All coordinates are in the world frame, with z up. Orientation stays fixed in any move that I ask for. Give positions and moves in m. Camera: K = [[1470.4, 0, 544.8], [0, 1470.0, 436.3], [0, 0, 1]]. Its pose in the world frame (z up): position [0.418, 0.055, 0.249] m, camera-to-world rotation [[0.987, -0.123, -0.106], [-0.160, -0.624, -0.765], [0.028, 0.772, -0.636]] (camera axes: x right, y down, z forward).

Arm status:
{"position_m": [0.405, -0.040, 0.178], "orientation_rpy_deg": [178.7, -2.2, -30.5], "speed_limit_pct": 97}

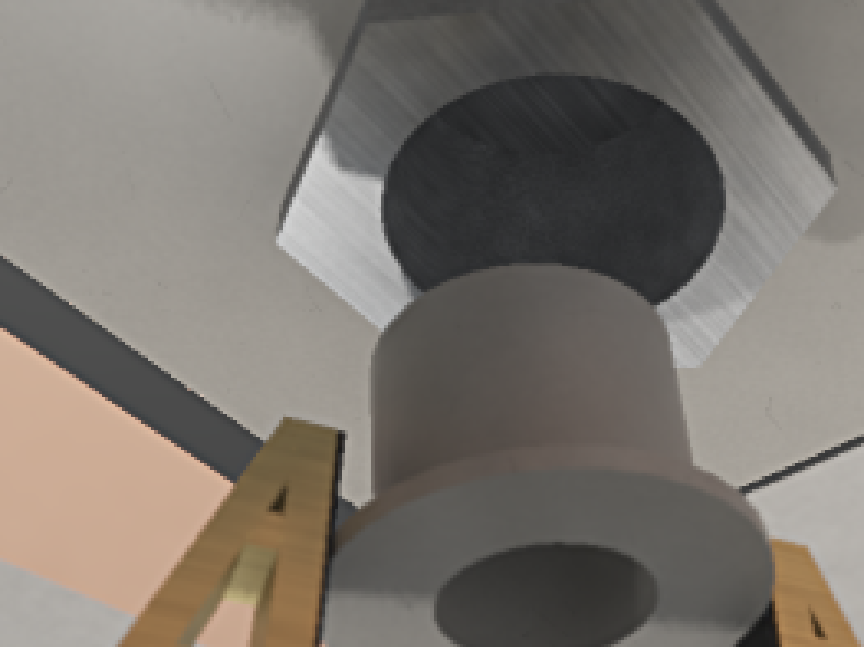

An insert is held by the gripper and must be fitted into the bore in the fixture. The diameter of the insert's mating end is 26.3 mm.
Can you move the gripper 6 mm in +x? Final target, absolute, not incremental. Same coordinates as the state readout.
[0.411, -0.040, 0.178]
